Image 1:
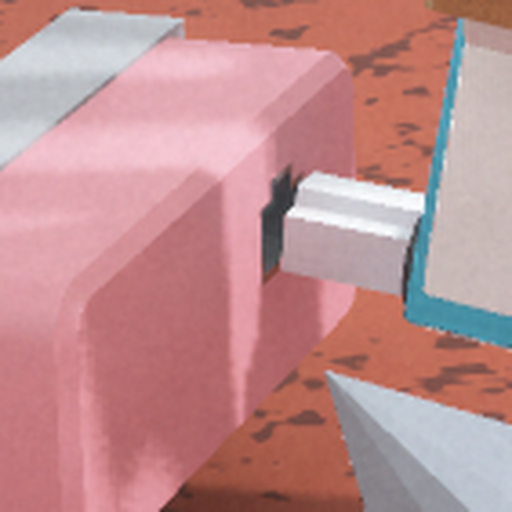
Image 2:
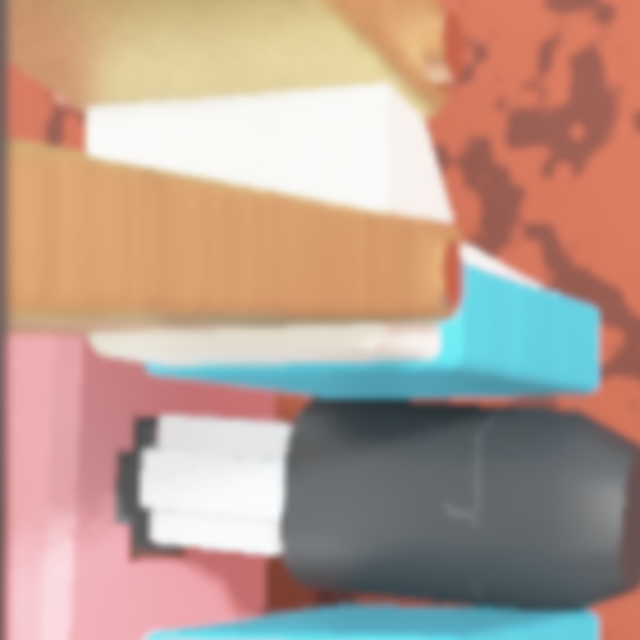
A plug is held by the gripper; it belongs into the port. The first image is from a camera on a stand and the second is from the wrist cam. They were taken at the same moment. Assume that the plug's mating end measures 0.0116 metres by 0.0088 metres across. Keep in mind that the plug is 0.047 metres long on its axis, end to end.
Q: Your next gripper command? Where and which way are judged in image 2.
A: Tilt the plug's rear end 6° to the near side, pivoting on its tip. Shift the plug 1.1 mm toward the bottom of the picture. Then push it straight in.
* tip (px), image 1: (299, 225)
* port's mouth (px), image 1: (282, 227)
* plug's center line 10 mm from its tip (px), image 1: (384, 242)
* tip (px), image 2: (173, 477)
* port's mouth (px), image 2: (160, 488)
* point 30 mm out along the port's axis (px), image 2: (429, 508)
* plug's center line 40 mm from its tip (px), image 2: (566, 513)
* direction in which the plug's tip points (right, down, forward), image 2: [-0.91, -0.08, 0.41]
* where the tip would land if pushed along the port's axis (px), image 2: (160, 476)
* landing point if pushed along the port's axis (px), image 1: (286, 223)

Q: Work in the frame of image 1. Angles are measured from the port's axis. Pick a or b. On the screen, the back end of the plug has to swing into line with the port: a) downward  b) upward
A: b

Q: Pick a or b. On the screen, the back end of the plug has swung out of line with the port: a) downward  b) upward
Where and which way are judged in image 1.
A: a

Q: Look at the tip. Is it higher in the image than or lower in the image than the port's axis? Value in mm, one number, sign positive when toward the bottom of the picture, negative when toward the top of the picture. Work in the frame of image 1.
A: -0.4
